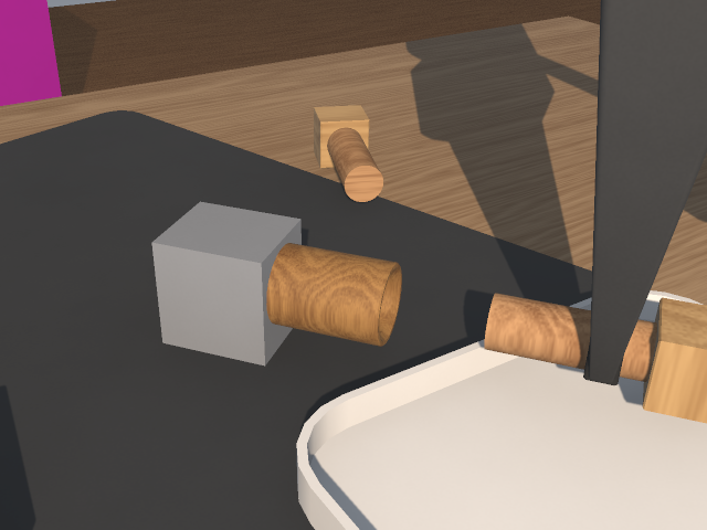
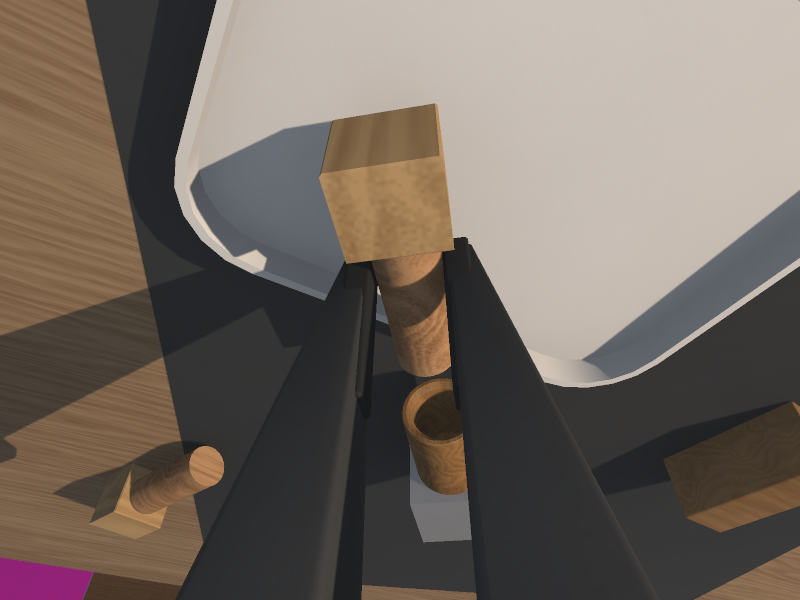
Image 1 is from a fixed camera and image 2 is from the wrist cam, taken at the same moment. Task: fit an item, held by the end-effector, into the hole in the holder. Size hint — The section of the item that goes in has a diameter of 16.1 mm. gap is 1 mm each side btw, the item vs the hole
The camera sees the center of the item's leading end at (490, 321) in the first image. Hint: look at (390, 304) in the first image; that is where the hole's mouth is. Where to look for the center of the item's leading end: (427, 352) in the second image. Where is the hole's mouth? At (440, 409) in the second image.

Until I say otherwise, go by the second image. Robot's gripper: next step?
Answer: It's lined up and straight, so slide it straight in.
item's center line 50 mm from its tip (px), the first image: (677, 357)
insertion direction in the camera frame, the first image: [-0.95, -0.17, 0.27]
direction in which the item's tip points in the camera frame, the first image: [-0.95, -0.18, 0.26]
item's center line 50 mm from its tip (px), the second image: (395, 199)
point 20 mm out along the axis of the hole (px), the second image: (432, 370)
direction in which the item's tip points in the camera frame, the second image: [0.17, 0.71, 0.69]
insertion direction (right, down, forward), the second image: [0.16, 0.70, 0.69]
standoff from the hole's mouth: 29.0 mm
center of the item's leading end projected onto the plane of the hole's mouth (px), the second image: (438, 411)
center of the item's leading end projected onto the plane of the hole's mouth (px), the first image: (390, 301)
